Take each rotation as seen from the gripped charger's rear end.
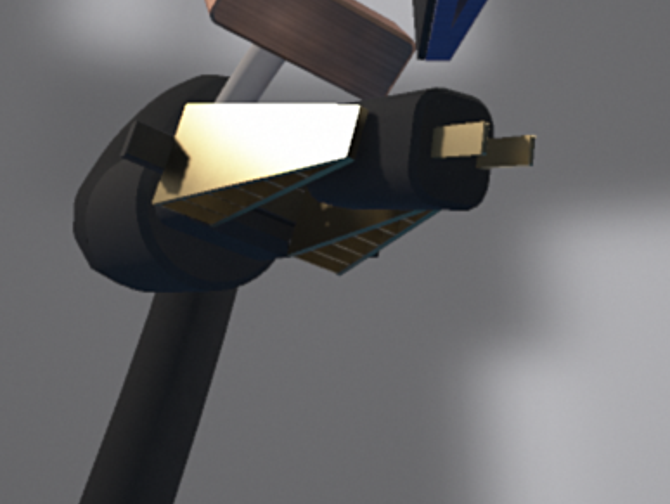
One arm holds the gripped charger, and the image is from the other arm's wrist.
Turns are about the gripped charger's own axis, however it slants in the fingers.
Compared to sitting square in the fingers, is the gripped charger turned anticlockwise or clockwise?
clockwise
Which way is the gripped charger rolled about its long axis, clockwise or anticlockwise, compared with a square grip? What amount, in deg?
11.9° clockwise
